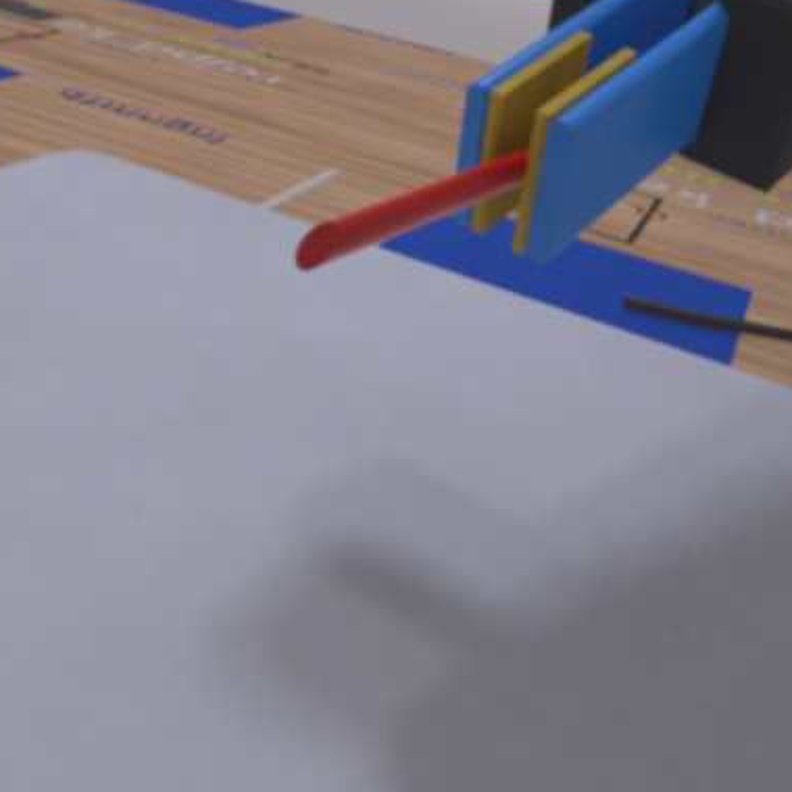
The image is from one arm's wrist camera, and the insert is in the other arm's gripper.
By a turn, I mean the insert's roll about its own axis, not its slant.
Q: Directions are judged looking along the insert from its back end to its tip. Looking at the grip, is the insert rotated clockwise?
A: no

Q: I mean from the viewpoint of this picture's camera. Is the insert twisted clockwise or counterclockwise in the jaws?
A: clockwise

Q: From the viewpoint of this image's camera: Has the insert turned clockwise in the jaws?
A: yes

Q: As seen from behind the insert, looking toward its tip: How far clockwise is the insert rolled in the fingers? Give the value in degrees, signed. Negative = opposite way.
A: -28
